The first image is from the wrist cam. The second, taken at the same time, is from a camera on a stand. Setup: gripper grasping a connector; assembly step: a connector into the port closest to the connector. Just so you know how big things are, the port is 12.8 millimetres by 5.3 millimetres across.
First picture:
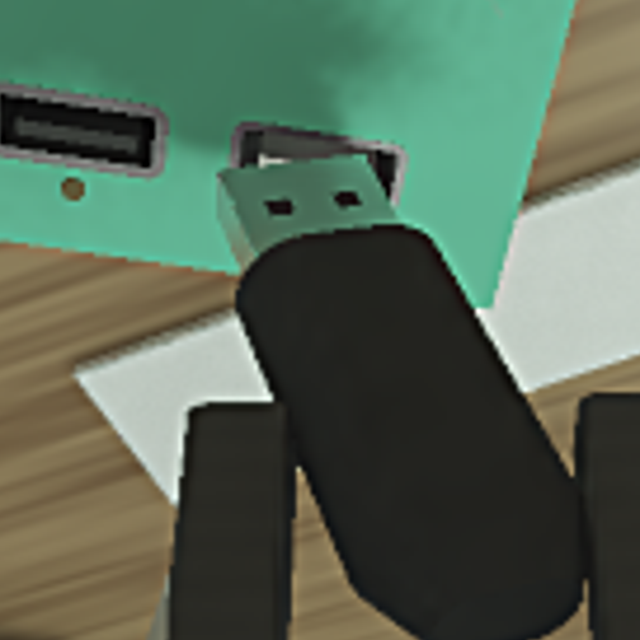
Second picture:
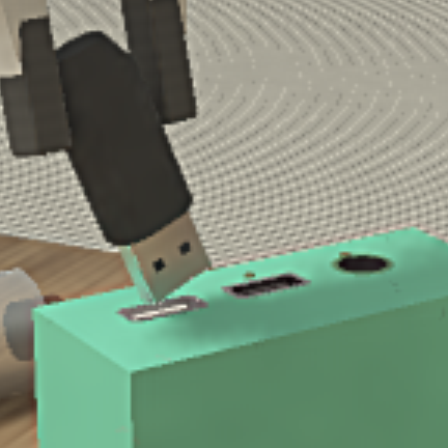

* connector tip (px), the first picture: (289, 183)
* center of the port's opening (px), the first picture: (317, 168)
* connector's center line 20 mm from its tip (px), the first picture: (373, 350)
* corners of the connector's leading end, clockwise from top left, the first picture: (216, 168), (364, 152), (358, 197), (214, 214)
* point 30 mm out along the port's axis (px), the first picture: (296, 405)
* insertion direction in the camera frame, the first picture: [-0.02, -0.62, 0.78]
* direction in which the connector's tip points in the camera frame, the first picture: [-0.36, -0.66, 0.66]
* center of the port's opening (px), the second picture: (163, 308)
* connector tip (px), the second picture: (177, 282)
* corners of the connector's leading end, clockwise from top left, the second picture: (140, 299), (198, 260), (213, 266), (155, 305)
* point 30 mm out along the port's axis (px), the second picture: (159, 132)
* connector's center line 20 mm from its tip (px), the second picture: (132, 179)
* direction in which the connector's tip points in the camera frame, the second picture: [0.26, 0.85, 0.46]
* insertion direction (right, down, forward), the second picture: [-0.04, 0.96, 0.29]
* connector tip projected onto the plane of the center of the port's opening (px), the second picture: (177, 307)
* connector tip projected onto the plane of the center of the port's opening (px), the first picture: (292, 155)
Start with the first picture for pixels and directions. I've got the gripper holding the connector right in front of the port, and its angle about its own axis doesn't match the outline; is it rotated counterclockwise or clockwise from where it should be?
It's rotated 4° counterclockwise from where it should be.
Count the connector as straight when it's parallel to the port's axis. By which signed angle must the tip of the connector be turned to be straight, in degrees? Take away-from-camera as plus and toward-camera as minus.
+4°
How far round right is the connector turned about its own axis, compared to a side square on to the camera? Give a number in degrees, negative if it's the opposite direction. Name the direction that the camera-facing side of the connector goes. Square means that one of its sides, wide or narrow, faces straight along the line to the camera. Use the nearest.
25
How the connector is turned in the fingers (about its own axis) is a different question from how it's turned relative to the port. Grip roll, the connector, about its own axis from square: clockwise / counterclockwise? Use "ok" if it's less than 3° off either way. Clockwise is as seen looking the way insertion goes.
clockwise
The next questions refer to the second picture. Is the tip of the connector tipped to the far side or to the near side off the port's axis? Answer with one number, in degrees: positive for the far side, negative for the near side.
8
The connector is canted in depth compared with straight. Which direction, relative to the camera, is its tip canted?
Away from the camera
